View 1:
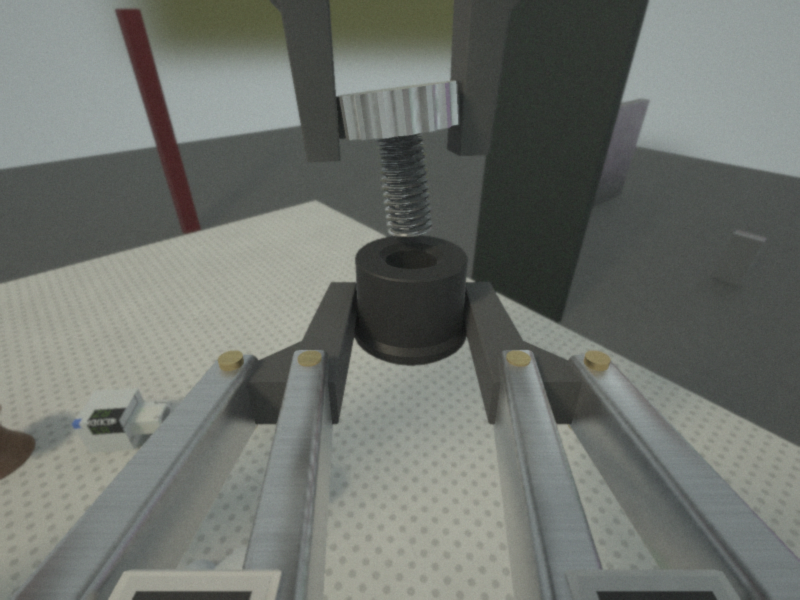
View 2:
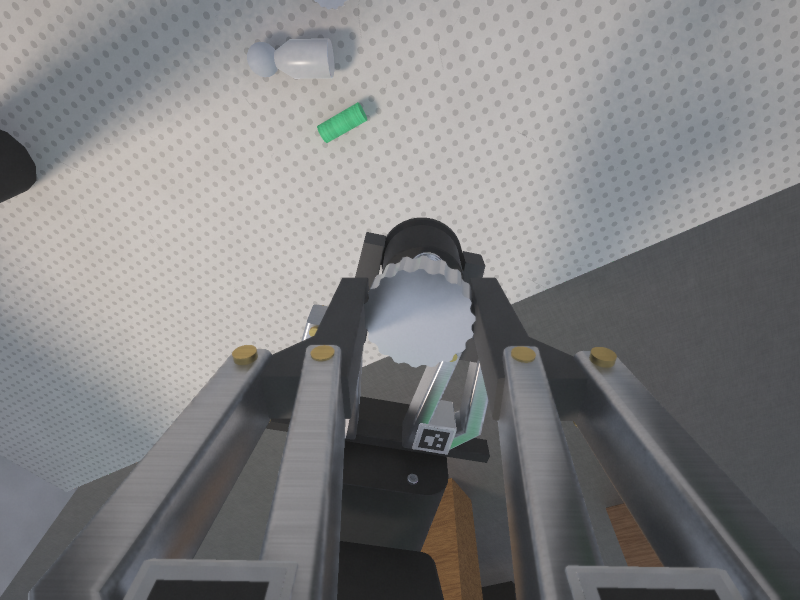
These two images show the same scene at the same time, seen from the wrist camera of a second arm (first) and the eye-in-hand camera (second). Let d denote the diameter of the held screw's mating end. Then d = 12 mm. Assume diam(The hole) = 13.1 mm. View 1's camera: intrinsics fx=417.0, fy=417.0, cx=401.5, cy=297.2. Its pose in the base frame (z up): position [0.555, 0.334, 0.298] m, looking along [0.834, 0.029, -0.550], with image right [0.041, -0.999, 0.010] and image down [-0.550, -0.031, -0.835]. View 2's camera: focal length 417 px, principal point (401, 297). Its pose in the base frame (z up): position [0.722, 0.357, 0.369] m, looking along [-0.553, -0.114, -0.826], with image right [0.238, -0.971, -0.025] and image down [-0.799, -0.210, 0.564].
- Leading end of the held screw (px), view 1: (410, 230)
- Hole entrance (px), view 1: (411, 254)
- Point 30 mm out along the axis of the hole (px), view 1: (413, 126)
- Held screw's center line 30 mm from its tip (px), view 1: (396, 106)
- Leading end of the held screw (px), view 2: (427, 268)
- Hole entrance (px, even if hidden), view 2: (422, 284)
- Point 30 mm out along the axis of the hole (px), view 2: (424, 336)
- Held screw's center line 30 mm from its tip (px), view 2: (418, 314)
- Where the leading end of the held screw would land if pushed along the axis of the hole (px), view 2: (427, 263)
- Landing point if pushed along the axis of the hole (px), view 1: (410, 242)

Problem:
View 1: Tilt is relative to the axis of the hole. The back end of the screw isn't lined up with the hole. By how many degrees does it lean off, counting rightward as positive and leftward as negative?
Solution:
-6.9°

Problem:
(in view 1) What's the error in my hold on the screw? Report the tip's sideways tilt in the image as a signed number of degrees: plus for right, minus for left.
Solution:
6.9°

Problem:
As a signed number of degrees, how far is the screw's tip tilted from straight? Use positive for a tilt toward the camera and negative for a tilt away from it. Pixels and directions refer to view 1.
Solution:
+1.8°

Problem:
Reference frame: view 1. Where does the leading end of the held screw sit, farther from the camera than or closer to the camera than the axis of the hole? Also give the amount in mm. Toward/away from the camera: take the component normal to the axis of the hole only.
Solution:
Farther, 8 mm

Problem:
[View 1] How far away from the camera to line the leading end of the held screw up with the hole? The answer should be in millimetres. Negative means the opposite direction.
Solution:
-8
